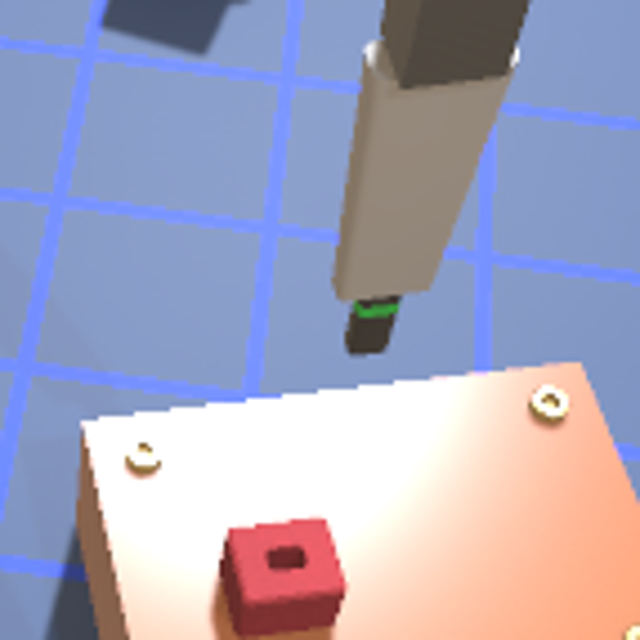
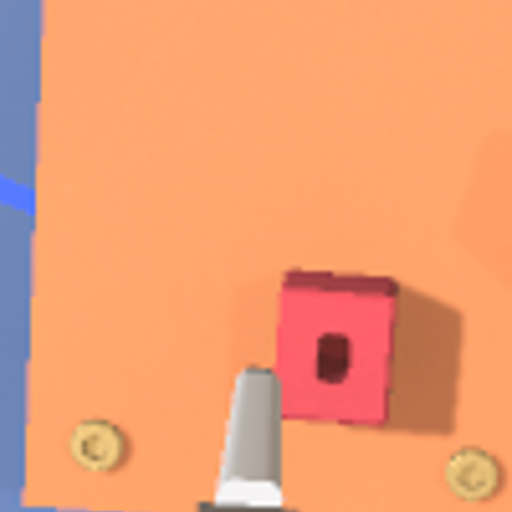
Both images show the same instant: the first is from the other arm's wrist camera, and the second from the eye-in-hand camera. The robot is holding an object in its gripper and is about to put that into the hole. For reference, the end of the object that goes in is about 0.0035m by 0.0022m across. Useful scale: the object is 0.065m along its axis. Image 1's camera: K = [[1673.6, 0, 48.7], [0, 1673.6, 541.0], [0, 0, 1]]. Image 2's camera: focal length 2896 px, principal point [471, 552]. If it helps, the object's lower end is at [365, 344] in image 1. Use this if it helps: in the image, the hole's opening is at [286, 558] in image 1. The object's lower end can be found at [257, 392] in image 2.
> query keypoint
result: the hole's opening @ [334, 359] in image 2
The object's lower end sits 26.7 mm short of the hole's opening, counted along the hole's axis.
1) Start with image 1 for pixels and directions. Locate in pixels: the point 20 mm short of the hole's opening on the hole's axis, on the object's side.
[321, 438]
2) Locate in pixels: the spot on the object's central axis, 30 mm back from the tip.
[433, 86]
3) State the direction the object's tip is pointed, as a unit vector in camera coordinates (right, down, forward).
[0.01, 0.48, 0.88]
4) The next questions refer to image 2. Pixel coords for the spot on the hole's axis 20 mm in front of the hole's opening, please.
[324, 427]
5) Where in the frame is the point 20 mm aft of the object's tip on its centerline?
[250, 490]
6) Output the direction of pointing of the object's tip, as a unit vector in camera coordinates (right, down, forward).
[-0.05, -0.34, 0.94]
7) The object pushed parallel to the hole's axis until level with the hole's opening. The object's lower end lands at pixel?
[279, 304]
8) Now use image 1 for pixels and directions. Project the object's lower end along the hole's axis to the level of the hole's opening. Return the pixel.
[314, 515]
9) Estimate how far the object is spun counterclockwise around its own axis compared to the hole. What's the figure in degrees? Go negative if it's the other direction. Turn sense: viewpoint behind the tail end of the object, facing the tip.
0
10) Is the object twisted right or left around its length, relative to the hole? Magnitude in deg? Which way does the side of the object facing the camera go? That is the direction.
0°
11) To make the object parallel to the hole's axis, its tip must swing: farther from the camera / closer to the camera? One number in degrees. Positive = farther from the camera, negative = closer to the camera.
-3
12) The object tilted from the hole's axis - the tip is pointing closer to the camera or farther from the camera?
farther
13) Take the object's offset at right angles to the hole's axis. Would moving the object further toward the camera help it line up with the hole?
Yes
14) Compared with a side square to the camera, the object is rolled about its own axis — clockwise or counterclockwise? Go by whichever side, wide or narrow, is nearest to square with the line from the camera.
counterclockwise
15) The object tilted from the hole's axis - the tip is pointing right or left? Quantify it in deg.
right, 1°
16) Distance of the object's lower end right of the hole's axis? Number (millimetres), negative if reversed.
1.4
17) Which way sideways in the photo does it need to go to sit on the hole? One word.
left
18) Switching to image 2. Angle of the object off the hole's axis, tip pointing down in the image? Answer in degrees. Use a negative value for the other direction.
-3
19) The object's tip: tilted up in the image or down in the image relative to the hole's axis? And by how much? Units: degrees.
up, 3°
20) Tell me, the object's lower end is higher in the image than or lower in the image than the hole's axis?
higher
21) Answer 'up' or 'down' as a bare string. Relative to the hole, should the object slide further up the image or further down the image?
down
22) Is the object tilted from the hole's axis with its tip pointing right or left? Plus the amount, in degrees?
left, 2°
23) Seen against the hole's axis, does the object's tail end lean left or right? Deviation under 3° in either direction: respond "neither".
neither
